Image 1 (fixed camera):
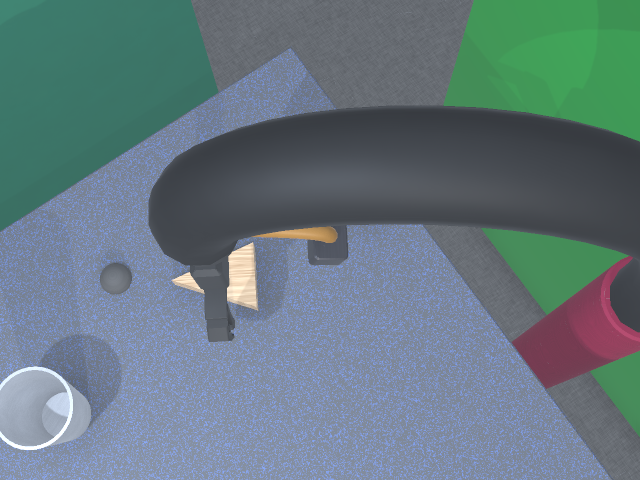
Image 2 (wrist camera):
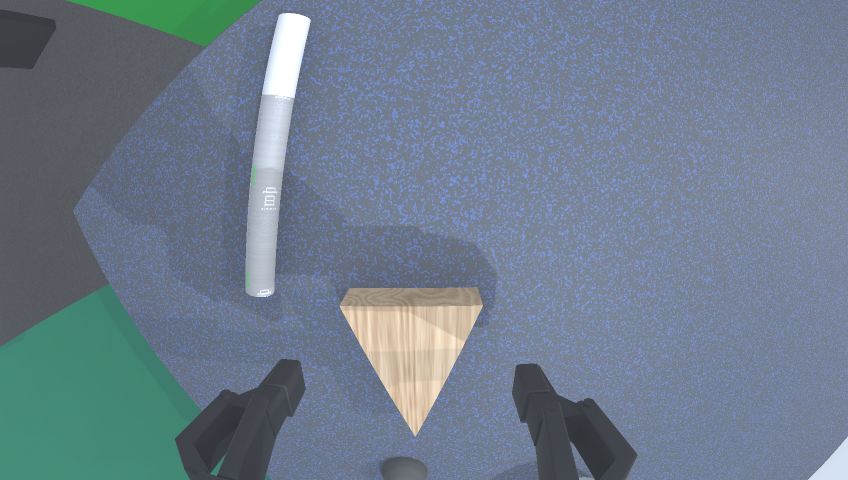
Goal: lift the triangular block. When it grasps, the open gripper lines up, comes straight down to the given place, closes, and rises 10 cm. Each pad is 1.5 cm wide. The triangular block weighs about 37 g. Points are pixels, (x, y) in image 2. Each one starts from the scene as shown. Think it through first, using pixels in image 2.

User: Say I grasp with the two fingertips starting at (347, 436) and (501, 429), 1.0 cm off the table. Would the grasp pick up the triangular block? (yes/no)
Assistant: Way in: clear.
Between the pads: nothing. They close 0.4 cm to the side of it.
Answer: no

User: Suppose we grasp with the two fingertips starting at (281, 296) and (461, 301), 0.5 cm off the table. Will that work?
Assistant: Way in: a finger hits the triangular block at (465, 330).
Answer: No.

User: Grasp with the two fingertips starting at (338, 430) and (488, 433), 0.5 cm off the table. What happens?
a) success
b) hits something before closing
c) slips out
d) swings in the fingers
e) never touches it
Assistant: Way in: clear.
Between the pads: nothing. They close 0.9 cm to the side of it.
Answer: e
